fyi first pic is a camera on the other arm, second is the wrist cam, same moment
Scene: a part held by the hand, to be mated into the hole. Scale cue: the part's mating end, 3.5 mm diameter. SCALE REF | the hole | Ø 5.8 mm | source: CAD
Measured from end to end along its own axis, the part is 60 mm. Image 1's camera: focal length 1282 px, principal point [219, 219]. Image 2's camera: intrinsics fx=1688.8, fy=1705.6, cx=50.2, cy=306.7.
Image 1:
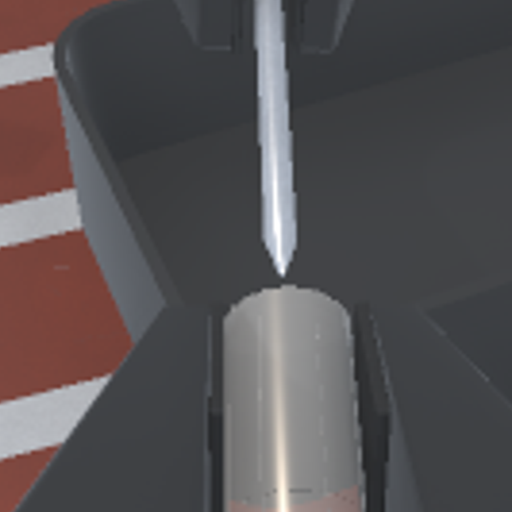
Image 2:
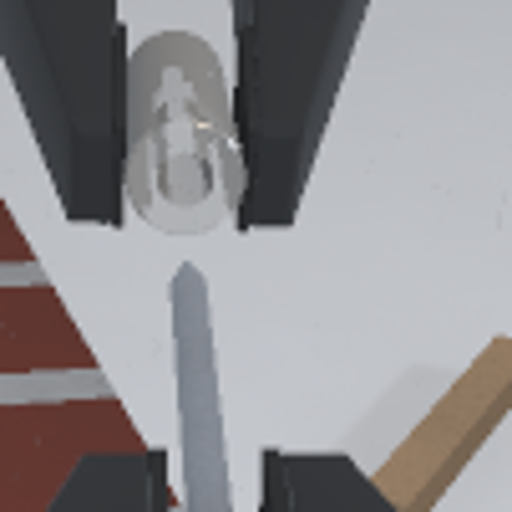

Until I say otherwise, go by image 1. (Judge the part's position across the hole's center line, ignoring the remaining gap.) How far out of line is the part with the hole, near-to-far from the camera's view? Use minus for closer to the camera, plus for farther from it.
+5.1 mm
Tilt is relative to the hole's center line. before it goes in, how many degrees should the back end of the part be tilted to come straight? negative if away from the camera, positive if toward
+3.8°
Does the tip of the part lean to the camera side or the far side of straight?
It leans to the camera side, by 3.8°.
